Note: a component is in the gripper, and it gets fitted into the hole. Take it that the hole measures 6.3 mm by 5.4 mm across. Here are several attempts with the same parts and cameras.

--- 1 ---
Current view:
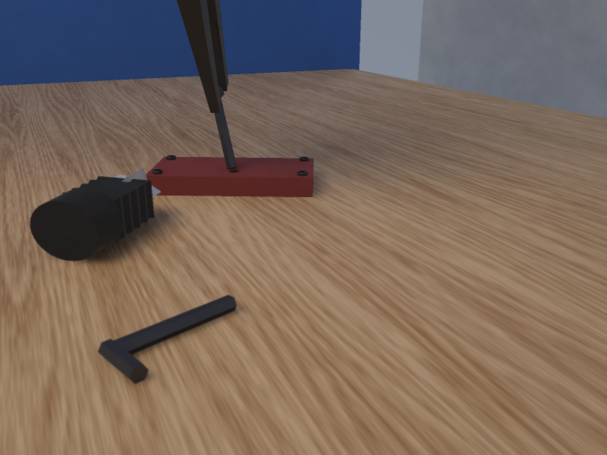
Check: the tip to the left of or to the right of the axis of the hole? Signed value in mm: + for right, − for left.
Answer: -1.1
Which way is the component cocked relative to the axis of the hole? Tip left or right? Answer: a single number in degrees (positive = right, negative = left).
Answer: 10.6
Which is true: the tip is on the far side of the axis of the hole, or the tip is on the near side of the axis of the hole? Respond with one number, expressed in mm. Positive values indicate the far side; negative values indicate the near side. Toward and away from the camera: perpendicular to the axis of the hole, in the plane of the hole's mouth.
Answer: 2.4
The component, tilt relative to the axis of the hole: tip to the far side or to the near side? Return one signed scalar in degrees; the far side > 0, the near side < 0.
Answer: -17.3
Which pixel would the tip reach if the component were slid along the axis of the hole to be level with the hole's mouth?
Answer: (232, 170)

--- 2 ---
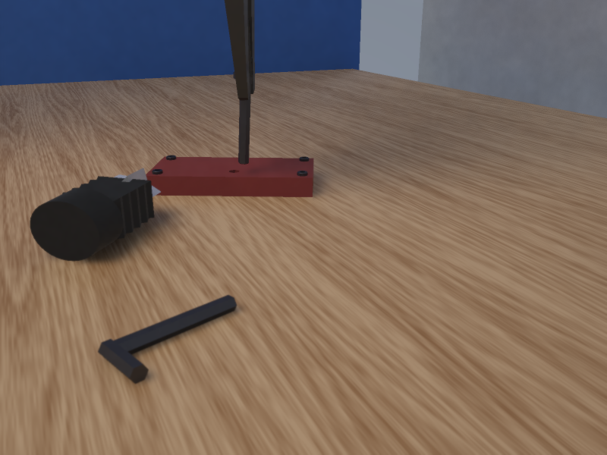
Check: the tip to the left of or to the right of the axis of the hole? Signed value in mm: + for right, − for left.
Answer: 5.1
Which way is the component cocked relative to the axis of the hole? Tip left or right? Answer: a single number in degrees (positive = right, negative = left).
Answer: -3.2
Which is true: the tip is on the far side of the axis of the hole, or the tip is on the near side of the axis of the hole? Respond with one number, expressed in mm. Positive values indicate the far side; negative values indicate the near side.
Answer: -5.1
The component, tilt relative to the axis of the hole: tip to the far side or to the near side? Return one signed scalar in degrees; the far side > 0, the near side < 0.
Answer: 1.9
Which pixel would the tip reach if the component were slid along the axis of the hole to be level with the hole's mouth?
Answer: (243, 173)
